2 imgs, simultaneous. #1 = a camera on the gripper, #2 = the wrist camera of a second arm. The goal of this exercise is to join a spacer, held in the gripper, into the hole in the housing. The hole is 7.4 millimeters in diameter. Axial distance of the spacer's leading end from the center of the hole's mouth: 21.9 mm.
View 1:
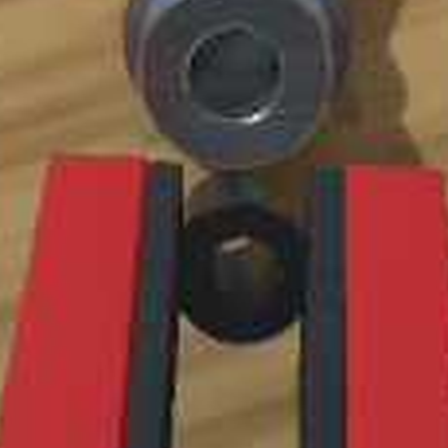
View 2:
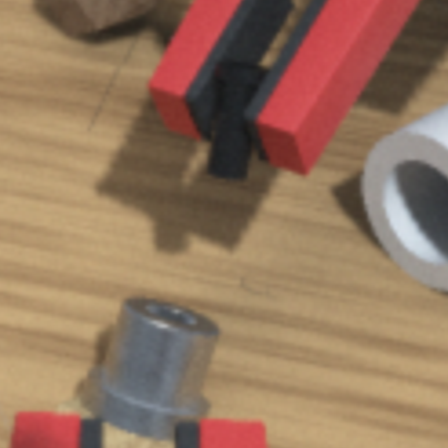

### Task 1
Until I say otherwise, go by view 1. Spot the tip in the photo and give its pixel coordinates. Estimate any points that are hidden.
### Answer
(227, 217)
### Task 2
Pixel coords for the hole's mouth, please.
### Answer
(234, 75)
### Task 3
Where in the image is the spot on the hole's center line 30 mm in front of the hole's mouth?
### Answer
(227, 197)
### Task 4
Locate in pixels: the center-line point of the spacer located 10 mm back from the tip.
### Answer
(236, 251)
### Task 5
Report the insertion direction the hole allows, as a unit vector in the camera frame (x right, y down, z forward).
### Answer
[0.02, -0.24, 0.97]
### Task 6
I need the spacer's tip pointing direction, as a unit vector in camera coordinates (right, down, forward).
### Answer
[-0.06, -0.12, 0.99]
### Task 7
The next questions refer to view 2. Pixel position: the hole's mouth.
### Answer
(172, 314)
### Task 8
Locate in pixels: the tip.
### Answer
(226, 175)
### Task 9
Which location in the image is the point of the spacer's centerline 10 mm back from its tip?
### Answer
(238, 108)
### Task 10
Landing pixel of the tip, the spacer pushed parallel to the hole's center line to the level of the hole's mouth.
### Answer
(184, 312)
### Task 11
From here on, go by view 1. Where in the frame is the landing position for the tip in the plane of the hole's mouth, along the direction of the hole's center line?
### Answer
(233, 125)
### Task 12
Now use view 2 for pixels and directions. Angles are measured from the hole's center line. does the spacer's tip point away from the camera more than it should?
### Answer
yes
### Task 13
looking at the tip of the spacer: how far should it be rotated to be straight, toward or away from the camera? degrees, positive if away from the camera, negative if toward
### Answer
-5°
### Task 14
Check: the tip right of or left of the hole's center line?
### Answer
Right
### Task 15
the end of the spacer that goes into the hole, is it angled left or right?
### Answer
right
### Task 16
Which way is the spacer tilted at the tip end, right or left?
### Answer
Right
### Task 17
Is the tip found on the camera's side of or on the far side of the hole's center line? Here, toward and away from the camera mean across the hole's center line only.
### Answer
Far side
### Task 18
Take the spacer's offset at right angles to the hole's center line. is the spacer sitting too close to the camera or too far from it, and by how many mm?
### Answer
too far from the camera, 4 mm
